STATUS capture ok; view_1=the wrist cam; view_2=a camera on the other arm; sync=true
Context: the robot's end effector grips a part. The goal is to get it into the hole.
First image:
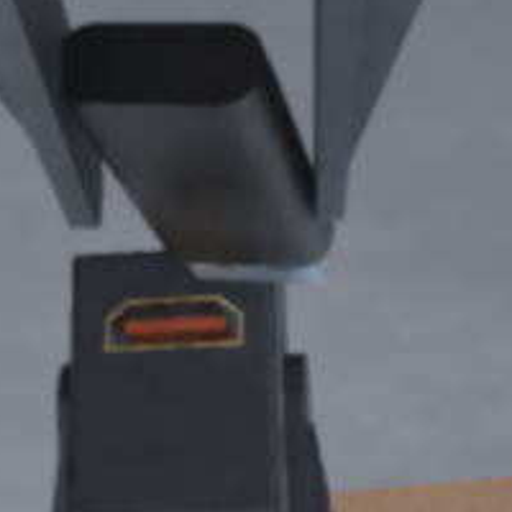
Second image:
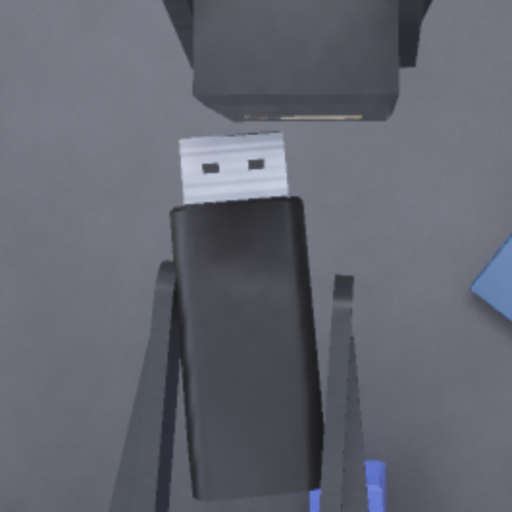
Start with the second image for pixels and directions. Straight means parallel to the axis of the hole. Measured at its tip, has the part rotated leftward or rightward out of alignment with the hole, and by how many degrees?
Leftward, 5°

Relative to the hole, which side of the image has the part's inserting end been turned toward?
Left

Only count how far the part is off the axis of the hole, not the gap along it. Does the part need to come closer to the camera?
Yes.

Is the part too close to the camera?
No.

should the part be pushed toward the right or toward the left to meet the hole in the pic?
toward the right

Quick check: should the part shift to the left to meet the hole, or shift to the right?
It should shift to the right.
